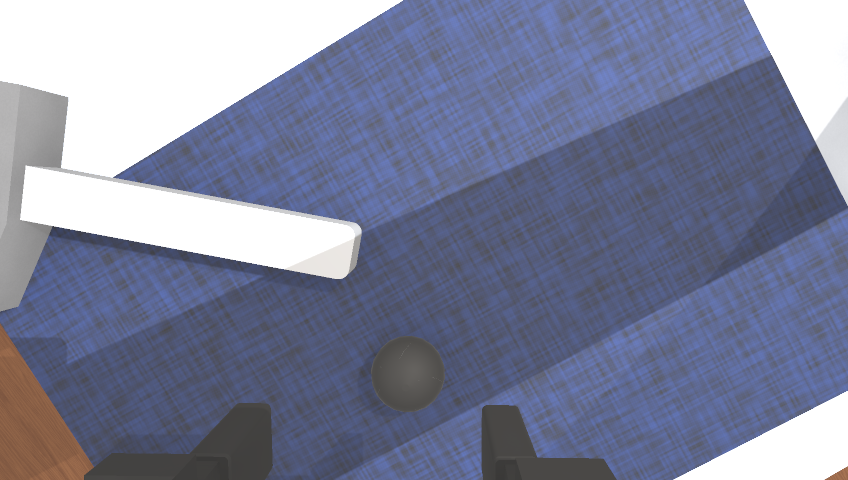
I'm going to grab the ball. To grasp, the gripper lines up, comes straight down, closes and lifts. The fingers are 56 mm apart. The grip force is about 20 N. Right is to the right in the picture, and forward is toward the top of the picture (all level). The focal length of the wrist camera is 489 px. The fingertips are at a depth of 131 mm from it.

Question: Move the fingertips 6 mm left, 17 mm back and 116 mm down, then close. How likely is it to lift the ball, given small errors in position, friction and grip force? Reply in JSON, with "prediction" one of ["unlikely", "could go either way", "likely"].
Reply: {"prediction": "likely"}

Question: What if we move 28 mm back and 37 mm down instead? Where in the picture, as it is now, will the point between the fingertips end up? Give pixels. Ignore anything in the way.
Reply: [389, 461]
